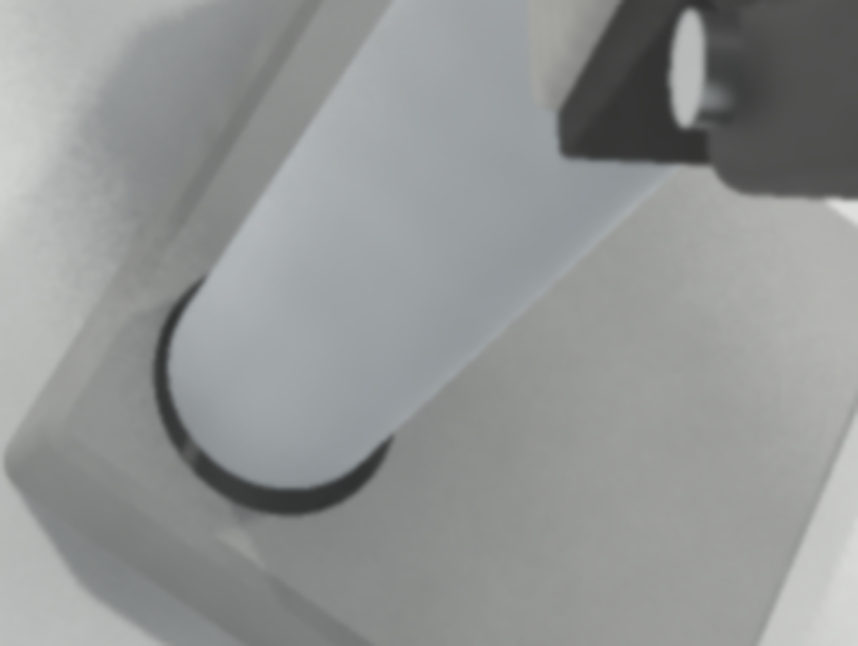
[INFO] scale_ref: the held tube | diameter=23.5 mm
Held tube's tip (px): (280, 375)
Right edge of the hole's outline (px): (398, 394)
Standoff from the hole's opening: 2 mm

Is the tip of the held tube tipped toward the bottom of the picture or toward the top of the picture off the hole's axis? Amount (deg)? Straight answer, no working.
Down, 3 deg

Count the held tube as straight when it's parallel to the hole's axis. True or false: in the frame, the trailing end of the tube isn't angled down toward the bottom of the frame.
True
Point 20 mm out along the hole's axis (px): (354, 333)
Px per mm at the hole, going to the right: 9.1
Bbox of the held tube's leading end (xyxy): [169, 268, 391, 488]
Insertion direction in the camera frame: [-0.27, 0.36, 0.89]
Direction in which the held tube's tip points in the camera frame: [-0.16, 0.41, 0.90]
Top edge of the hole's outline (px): (272, 260)

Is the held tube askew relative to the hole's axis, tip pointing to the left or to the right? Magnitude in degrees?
Right, 6 deg

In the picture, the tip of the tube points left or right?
right
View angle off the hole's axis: 26 deg
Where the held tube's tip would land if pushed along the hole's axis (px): (275, 379)
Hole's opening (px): (277, 385)
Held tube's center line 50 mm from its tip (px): (436, 194)
